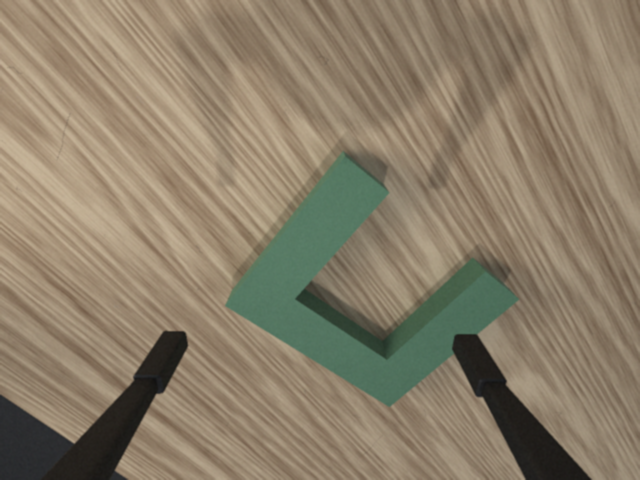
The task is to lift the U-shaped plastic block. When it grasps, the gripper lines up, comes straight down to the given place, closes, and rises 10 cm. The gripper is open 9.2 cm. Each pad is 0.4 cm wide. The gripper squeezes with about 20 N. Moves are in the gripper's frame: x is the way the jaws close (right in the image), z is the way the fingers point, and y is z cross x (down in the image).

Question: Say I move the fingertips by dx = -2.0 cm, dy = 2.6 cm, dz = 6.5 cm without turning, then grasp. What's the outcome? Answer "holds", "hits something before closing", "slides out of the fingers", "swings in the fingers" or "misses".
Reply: holds

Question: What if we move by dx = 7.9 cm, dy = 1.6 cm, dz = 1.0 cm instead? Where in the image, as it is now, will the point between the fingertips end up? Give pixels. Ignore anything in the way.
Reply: (519, 357)

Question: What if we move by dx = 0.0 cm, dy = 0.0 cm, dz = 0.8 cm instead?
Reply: (320, 326)

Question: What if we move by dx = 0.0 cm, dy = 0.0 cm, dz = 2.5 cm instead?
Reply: (320, 300)

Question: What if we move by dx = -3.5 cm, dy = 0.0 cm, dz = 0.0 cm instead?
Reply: (220, 339)

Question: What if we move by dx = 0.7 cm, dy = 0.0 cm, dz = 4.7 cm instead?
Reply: (336, 274)

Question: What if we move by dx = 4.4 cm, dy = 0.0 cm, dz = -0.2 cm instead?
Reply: (448, 345)

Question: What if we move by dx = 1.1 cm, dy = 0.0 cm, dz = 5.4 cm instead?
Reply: (342, 267)

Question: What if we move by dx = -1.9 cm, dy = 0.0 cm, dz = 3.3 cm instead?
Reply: (275, 288)
